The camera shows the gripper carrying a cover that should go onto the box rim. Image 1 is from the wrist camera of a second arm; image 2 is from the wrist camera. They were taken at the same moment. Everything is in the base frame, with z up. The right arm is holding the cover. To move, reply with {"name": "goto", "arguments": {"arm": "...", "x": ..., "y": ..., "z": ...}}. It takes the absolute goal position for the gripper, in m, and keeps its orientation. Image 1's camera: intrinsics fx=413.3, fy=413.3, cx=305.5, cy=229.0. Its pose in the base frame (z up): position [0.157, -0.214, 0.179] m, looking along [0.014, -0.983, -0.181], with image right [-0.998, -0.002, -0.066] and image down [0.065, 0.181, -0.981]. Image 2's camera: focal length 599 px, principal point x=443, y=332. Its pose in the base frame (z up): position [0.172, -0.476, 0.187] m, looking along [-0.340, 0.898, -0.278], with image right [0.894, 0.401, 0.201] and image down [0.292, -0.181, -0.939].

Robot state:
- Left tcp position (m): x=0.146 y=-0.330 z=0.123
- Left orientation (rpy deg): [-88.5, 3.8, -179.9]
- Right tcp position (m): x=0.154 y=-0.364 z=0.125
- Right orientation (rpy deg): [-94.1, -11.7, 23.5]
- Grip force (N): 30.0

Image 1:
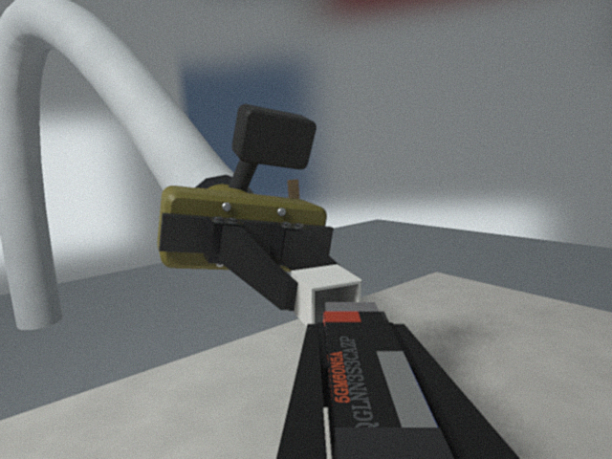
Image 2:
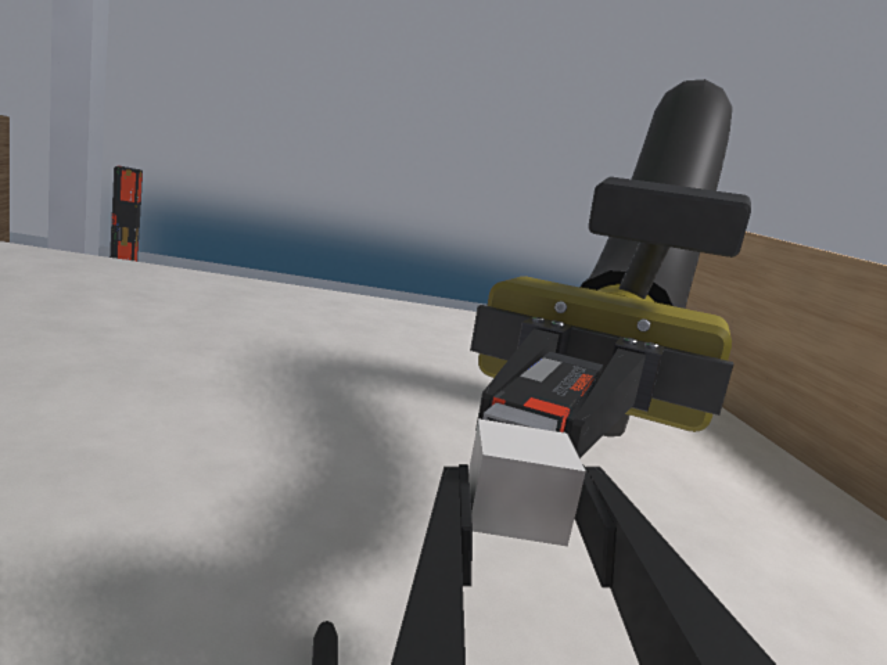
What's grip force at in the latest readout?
30.0 N
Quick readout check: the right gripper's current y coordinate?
-0.364
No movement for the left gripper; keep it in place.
{"name": "goto", "arguments": {"arm": "left", "x": 0.146, "y": -0.330, "z": 0.123}}
